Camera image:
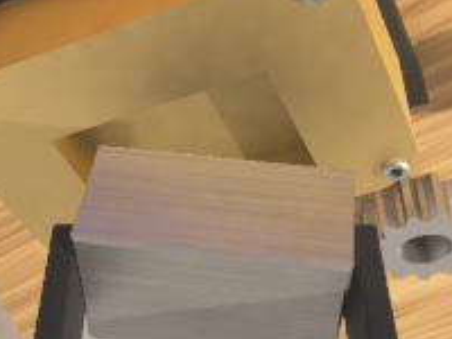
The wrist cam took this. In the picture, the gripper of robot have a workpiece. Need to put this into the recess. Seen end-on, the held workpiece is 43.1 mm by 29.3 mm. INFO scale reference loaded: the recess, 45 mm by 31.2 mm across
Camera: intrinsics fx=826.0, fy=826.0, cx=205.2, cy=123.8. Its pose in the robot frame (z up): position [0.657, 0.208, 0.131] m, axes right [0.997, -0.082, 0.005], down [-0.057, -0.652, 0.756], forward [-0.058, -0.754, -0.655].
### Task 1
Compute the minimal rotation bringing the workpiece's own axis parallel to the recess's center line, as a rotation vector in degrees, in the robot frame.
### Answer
[0, 6, -1]
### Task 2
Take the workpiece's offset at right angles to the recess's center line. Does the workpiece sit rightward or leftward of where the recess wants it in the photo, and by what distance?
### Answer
Rightward, 7.0 mm
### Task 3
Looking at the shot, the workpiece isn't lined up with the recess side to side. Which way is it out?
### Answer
Right
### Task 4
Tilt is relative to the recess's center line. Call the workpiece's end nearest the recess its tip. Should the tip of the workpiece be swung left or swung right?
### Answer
It should be swung left.
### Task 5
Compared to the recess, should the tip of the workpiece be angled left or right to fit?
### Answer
Left.
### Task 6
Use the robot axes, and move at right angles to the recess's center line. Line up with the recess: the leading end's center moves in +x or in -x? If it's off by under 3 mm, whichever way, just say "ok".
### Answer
-x
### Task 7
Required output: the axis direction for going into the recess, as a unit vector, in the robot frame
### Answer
[0.04, -0.10, -0.99]
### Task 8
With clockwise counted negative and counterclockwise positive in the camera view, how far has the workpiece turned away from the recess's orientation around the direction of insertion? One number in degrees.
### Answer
-25°
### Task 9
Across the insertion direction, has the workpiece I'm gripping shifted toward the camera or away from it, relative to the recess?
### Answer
It has shifted toward the camera.
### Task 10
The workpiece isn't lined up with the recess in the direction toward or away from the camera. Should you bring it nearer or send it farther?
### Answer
Farther
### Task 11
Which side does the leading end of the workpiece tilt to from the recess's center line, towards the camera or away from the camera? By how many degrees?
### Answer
1° towards
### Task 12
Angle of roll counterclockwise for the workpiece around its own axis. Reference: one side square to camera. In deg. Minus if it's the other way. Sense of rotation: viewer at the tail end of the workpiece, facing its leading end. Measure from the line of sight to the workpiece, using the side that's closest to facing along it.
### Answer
5
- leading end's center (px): (224, 210)
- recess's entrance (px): (189, 161)
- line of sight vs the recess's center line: 46°
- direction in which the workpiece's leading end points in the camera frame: [0.14, -0.70, 0.70]
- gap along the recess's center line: 14.8 mm
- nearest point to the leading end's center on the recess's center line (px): (185, 219)
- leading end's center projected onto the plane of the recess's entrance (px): (225, 152)
